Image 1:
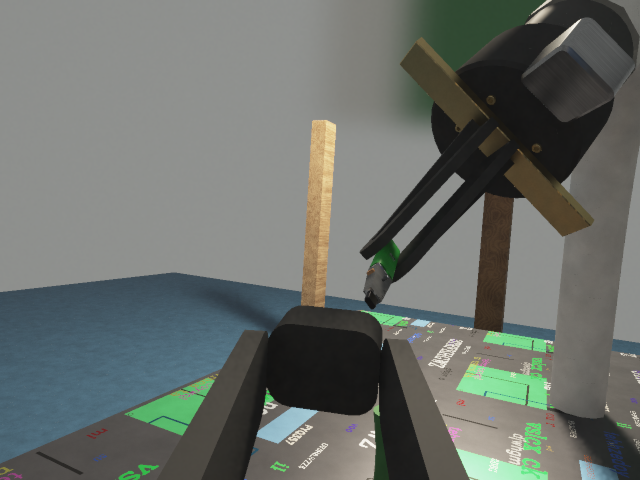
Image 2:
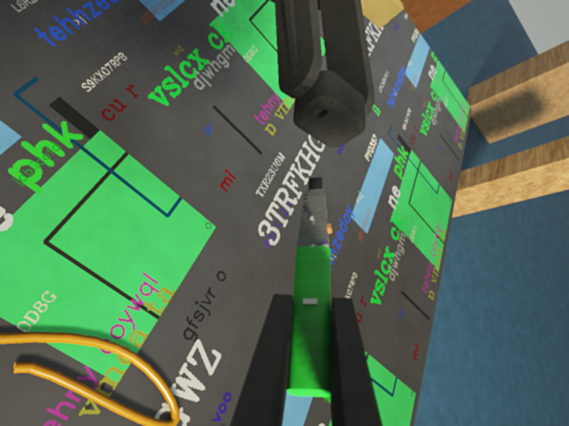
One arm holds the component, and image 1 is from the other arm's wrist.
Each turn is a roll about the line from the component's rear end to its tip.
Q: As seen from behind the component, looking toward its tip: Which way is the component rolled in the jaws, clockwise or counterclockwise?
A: counterclockwise
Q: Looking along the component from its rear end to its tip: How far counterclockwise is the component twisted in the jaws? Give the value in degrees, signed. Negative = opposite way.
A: 9
